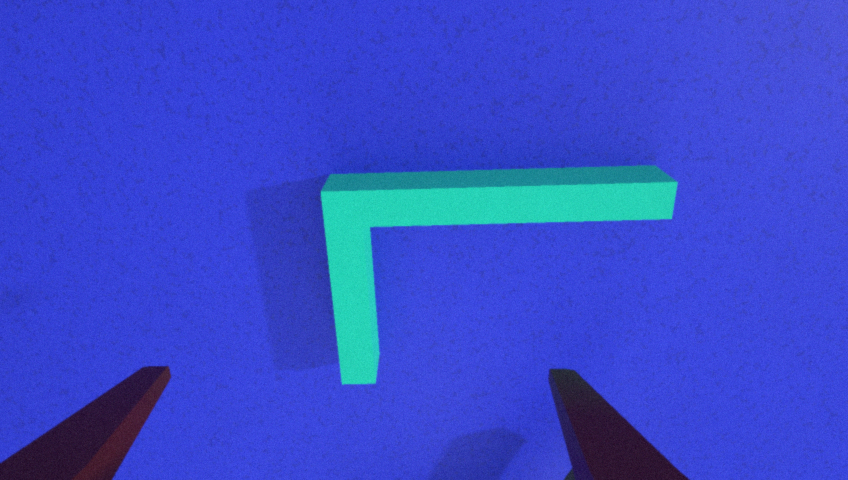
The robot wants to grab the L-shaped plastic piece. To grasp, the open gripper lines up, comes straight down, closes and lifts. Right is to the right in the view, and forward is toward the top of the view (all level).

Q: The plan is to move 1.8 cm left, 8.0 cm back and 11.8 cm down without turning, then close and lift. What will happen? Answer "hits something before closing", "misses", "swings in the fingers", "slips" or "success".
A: success

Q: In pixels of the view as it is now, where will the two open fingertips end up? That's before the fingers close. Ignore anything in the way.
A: (261, 355) and (453, 357)

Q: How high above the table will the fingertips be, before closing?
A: 1.5 cm

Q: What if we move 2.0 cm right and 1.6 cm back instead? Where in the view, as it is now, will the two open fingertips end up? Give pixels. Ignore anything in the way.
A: (256, 419) and (618, 422)

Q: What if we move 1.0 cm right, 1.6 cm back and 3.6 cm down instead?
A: (255, 343) and (552, 346)

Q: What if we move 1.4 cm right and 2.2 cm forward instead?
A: (212, 298) and (615, 300)
